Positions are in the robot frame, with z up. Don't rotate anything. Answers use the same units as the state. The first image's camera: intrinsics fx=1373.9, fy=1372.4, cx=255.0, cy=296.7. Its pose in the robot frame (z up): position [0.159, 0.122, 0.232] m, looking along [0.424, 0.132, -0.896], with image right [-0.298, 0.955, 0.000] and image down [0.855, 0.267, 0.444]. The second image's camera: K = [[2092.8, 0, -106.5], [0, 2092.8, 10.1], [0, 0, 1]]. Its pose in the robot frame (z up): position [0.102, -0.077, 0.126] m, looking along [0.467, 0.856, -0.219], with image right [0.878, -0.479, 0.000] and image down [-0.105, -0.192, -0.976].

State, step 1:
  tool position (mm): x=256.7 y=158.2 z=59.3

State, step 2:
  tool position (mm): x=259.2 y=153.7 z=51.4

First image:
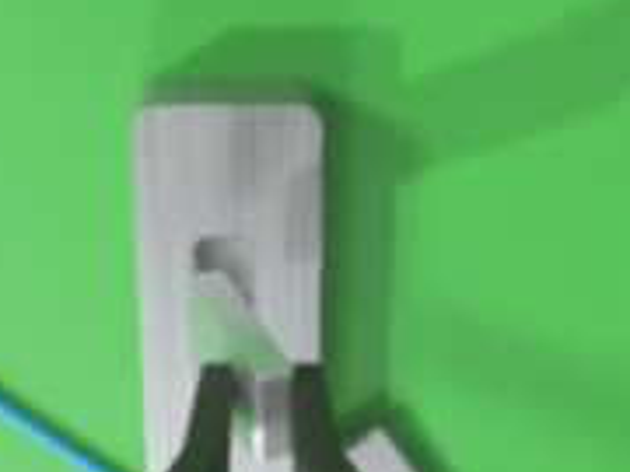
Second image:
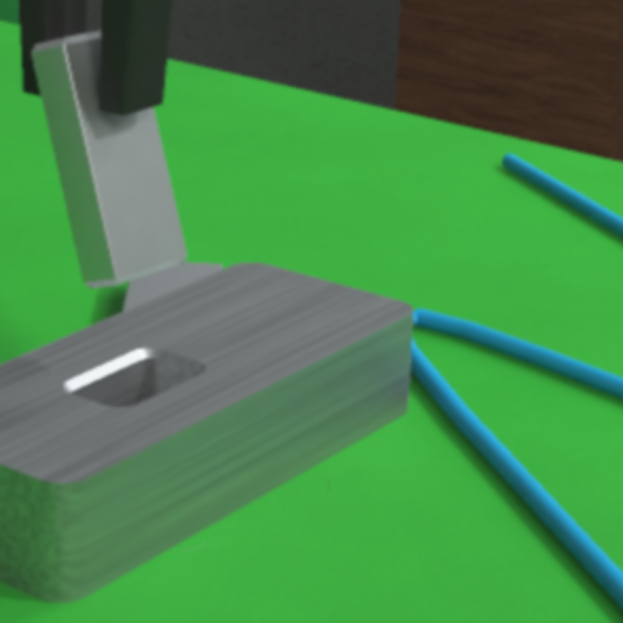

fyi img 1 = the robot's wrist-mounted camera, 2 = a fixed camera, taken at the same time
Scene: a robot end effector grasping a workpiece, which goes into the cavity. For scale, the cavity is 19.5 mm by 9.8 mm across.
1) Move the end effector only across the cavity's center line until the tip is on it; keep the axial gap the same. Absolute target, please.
x=262.4 y=158.0 z=51.4
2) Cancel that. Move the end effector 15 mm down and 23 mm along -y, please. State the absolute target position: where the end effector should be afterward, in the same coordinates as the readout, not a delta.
x=259.2 y=130.7 z=36.4
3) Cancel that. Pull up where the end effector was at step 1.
x=256.7 y=158.2 z=59.3
